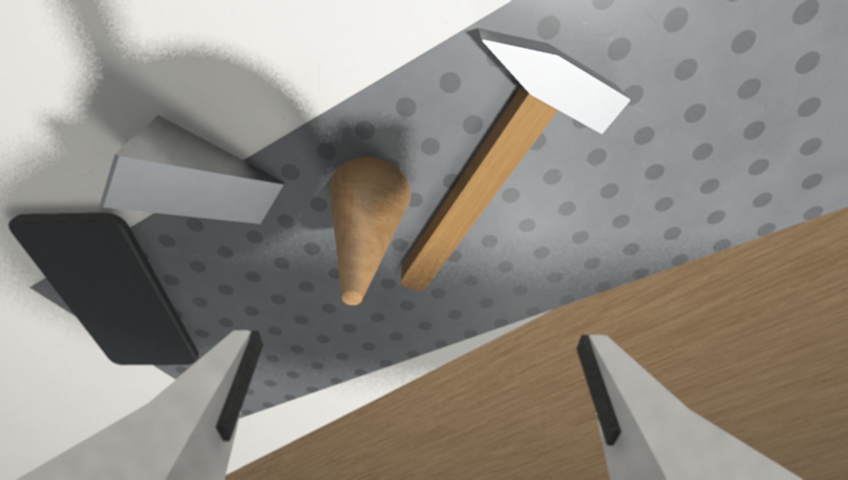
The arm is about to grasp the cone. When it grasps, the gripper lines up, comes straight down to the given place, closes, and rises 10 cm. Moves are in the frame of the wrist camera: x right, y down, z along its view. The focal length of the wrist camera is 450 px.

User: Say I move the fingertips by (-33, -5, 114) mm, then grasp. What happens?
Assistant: It's held firmly, and lifts cleanly.

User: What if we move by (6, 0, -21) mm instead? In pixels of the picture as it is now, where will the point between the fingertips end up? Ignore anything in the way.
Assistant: (447, 362)

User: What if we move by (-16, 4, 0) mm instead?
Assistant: (353, 356)

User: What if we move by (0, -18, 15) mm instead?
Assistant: (420, 262)

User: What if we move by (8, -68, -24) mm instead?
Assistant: (460, 10)

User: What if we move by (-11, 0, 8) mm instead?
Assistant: (379, 332)

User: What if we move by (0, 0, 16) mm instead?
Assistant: (420, 326)

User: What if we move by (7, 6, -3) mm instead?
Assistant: (451, 365)

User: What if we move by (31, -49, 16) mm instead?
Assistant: (530, 152)
